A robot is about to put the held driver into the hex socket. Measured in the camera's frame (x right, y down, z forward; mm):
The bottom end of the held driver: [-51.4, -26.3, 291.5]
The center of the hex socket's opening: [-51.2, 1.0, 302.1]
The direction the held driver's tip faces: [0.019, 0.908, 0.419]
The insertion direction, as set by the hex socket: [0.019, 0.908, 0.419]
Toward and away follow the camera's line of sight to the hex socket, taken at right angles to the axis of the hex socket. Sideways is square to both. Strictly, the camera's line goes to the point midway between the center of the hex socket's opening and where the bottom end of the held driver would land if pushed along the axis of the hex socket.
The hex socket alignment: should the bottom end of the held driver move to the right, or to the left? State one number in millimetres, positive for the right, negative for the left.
-0.7
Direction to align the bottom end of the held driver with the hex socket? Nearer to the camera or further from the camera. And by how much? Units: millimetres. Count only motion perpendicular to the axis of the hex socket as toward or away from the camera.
1.7 mm nearer
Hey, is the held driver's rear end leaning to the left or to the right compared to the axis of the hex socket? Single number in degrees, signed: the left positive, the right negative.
0
